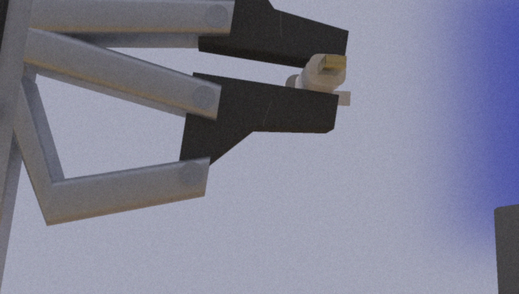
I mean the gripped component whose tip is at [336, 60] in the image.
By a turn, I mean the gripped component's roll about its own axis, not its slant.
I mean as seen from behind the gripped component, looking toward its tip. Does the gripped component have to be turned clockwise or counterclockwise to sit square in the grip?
counterclockwise
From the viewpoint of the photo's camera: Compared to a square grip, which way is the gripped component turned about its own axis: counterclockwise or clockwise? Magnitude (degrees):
counterclockwise, 6°
